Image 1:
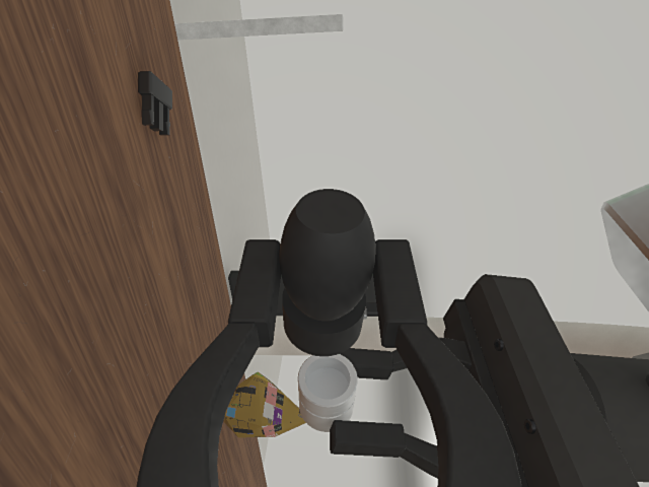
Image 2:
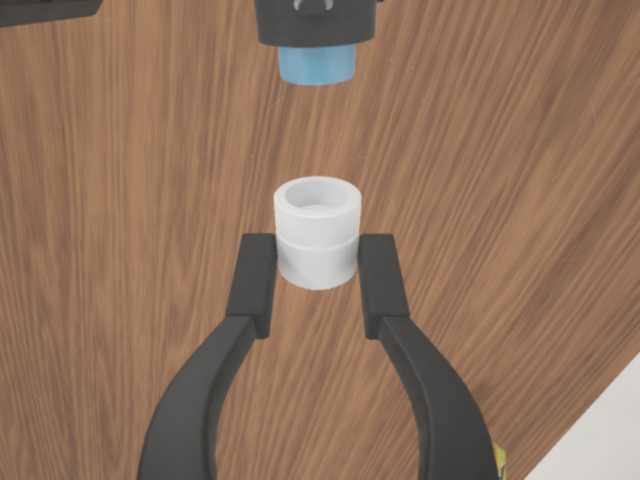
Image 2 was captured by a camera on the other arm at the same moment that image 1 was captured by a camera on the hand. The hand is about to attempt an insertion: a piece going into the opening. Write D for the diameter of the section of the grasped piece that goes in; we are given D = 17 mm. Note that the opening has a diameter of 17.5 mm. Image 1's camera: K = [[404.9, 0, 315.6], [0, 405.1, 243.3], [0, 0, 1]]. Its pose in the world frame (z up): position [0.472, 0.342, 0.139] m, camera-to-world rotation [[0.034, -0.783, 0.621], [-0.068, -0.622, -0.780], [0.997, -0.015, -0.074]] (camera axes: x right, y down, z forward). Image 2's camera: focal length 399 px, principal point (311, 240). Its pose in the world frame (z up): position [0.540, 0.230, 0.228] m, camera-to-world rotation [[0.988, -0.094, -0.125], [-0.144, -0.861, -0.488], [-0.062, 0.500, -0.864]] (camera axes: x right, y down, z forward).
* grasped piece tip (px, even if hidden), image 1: (321, 334)
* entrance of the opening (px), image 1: (327, 377)
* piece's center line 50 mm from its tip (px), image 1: (329, 224)
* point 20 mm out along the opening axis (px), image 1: (328, 348)
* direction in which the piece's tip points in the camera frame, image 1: [-0.03, 0.71, 0.71]
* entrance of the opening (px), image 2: (317, 194)
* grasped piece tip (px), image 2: (317, 75)
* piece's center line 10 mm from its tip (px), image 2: (316, 26)
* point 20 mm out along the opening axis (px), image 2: (317, 118)
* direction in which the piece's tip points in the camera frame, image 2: [0.04, 0.82, 0.58]
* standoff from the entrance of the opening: 29 mm
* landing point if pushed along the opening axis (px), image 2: (317, 189)
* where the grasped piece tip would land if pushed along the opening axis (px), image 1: (320, 377)
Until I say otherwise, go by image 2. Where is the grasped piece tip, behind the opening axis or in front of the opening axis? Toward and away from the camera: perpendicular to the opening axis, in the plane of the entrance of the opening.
behind
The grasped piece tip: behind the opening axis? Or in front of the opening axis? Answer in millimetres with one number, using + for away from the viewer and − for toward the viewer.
3
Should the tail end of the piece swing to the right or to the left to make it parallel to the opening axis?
right
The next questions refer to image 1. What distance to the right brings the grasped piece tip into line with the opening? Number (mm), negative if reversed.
3
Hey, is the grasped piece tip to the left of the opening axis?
yes
